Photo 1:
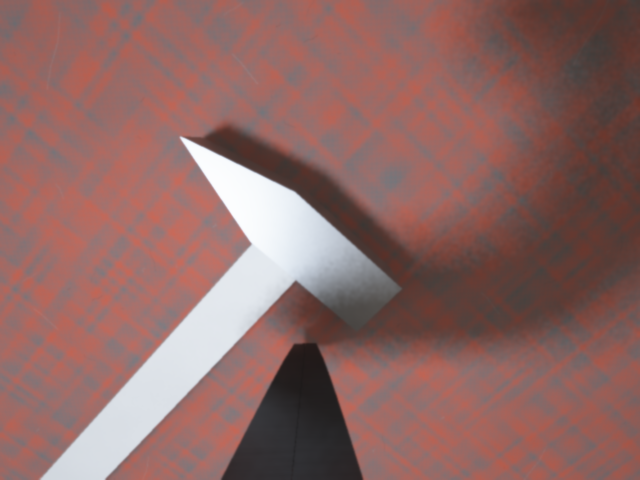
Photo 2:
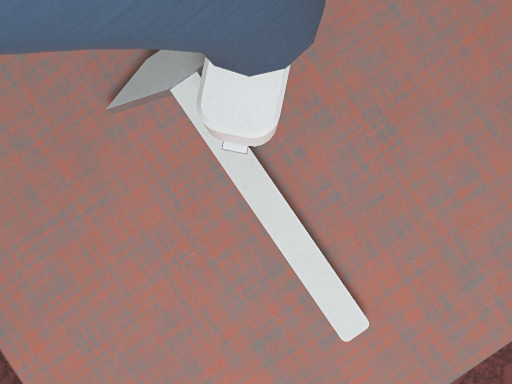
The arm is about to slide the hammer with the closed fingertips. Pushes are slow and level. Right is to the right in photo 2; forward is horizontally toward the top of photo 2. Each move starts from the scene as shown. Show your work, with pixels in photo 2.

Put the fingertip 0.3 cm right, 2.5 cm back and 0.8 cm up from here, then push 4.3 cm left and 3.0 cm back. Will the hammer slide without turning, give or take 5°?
Center of mass: [189, 82]
Path: [257, 118] to [197, 160]
Looking along the push, its line passes 4.9 cm left of the center of mass.
Pushing on the left turns it clockwise.
Answer: No.

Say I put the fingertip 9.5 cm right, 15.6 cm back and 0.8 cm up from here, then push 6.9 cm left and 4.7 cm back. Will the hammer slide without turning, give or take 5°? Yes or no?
Center of mass: [189, 82]
Path: [388, 303] to [291, 371]
Looking along the push, its line passes 20.9 cm left of the center of mass.
Pushing on the left turns it clockwise.
Answer: No

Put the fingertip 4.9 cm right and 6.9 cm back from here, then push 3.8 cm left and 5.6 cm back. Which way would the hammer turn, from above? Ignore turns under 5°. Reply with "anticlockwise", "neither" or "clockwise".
Center of mass: [189, 82]
Path: [322, 180] to [269, 258]
Looking along the push, its line passes 11.8 cm left of the center of mass.
Pushing on the left turns it clockwise.
Answer: clockwise
